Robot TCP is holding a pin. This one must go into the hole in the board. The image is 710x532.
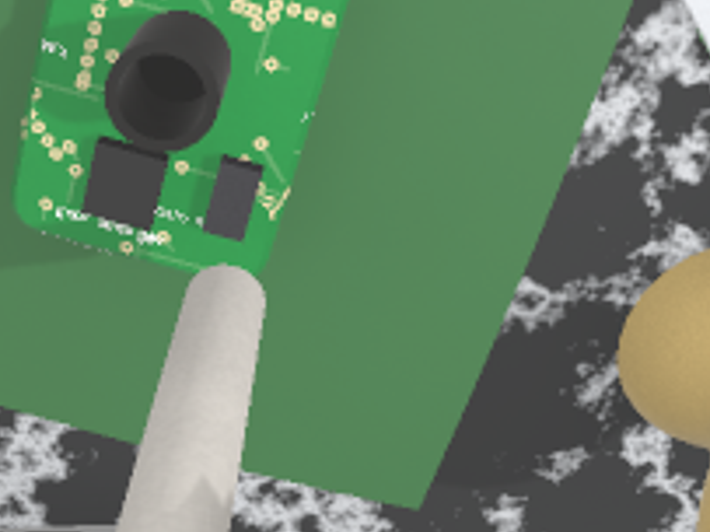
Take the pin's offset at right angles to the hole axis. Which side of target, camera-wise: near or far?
Far.

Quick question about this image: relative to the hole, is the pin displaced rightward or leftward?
It's displaced rightward.
